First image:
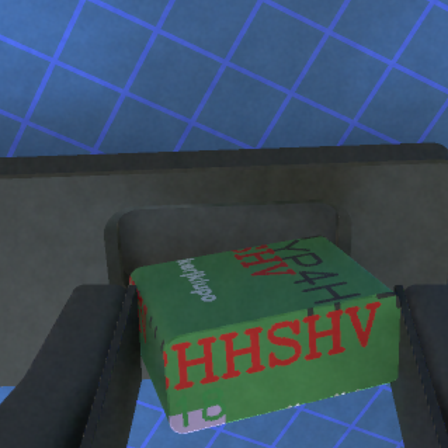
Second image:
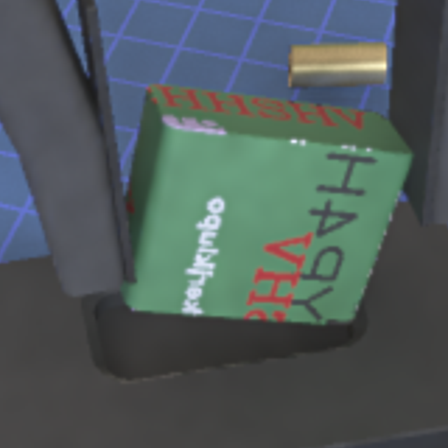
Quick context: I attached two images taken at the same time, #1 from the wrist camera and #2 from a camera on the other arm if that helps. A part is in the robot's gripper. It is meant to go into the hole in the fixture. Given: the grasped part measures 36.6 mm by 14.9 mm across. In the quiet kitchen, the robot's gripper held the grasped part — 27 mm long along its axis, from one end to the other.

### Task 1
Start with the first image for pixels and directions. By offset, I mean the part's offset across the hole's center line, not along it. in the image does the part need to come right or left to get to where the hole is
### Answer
left
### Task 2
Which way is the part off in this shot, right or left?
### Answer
It's off to the right.
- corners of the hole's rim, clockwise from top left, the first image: [113, 216], [341, 207], [338, 292], [121, 301]
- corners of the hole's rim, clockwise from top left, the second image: [89, 287], [330, 250], [361, 335], [108, 375]
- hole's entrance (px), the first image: [229, 255]
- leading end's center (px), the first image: [234, 290]
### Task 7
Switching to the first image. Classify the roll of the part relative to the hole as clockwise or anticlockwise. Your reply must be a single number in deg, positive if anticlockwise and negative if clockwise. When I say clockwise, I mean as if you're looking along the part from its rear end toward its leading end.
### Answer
-0.1
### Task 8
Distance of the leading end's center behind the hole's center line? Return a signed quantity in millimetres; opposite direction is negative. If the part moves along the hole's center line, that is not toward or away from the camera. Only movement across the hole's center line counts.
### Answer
2.6
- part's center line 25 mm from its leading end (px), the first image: [284, 353]
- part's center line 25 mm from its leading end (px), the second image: [277, 135]
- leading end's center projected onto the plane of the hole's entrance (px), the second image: [230, 322]
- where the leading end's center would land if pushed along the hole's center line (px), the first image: [233, 267]
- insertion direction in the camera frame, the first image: [-0.06, -0.44, 0.90]
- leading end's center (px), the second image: [232, 293]
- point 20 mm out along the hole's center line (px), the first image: [232, 331]
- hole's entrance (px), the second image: [223, 311]
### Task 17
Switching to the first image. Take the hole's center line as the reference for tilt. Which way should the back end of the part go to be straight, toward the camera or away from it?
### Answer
Away from the camera, by 15.4°.
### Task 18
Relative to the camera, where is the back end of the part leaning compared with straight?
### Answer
Toward the camera
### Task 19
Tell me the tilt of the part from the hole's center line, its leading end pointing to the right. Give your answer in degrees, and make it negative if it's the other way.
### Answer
-15.9
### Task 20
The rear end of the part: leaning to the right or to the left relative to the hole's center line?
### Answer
right
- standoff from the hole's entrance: 6.6 mm
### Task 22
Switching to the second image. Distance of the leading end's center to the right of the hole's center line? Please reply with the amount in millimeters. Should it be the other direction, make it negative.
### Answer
1.3
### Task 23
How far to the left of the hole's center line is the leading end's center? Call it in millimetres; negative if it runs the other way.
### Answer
-1.3
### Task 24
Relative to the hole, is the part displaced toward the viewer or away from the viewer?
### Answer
Toward the viewer
